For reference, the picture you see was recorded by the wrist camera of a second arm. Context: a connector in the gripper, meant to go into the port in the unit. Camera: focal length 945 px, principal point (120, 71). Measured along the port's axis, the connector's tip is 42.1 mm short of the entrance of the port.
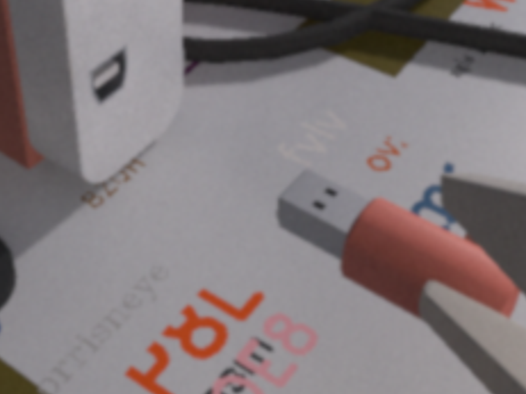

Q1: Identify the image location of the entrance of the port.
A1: (109, 77)
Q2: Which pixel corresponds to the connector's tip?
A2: (290, 199)
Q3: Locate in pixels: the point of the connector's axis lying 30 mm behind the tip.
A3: (476, 297)
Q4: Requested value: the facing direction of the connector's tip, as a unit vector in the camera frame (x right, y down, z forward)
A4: [-0.76, -0.38, 0.53]
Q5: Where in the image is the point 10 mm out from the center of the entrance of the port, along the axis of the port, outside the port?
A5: (152, 99)
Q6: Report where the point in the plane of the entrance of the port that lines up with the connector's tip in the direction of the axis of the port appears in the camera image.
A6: (89, 93)
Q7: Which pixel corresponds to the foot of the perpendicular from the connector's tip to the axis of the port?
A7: (309, 178)
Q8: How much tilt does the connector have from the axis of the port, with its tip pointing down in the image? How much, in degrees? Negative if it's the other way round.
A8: 0
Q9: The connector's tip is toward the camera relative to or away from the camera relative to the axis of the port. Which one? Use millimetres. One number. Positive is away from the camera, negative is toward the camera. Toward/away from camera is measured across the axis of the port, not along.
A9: -3.7
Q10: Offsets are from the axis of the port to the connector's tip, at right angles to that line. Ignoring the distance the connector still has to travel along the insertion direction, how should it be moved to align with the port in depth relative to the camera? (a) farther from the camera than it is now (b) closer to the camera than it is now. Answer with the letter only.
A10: a
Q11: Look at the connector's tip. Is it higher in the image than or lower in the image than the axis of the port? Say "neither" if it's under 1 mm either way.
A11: lower
